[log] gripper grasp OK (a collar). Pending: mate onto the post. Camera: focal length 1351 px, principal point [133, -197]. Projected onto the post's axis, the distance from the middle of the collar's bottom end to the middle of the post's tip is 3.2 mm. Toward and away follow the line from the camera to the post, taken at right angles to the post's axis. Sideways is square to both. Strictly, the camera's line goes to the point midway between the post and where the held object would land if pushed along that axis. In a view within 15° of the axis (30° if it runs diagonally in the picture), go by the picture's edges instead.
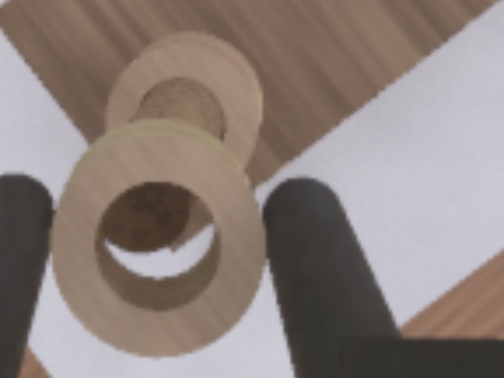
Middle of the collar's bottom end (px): [158, 218]
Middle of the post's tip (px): [138, 200]
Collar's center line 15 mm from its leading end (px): [158, 245]
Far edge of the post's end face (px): [115, 247]
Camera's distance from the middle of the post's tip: 18.1 cm
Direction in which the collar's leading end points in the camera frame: [0.02, 0.10, 0.99]
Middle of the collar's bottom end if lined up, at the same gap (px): [135, 207]
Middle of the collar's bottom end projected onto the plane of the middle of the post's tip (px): [161, 211]
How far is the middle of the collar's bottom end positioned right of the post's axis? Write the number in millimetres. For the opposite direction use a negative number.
3
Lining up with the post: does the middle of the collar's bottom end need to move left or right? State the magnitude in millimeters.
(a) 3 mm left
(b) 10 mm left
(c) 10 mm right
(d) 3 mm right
a
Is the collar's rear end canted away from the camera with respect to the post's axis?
No
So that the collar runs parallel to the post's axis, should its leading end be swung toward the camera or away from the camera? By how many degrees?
Toward, 7.6°
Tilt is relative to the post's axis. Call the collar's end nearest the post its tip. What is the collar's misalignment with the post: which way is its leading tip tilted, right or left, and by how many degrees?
Left, 4.6 degrees
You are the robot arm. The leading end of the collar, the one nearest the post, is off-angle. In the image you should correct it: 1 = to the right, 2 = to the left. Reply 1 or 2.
1
